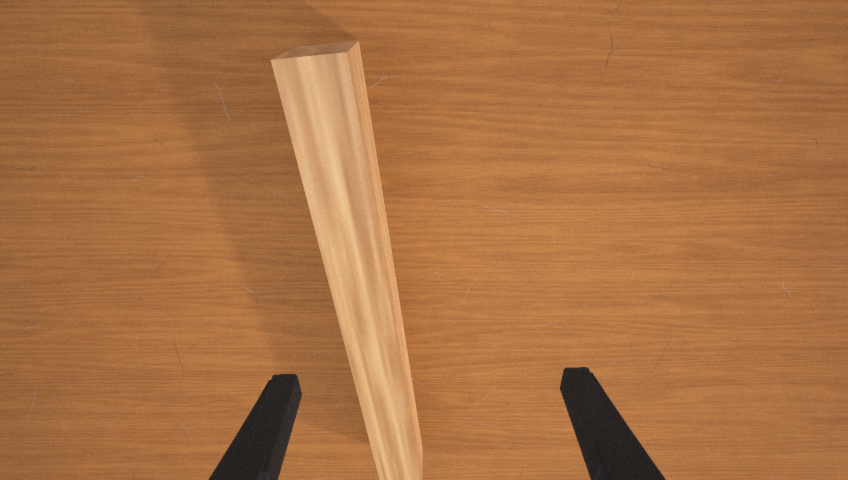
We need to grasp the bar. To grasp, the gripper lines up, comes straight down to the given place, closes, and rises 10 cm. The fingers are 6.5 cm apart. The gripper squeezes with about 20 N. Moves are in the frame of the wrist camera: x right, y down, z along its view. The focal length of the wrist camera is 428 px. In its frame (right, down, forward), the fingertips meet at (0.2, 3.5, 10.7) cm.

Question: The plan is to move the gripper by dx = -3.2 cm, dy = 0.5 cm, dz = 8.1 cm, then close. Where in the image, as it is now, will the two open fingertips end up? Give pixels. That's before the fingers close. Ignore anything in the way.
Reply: (280, 332) and (428, 329)

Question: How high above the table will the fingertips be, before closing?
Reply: 1.7 cm

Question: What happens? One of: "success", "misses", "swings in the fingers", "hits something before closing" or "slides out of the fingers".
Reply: success
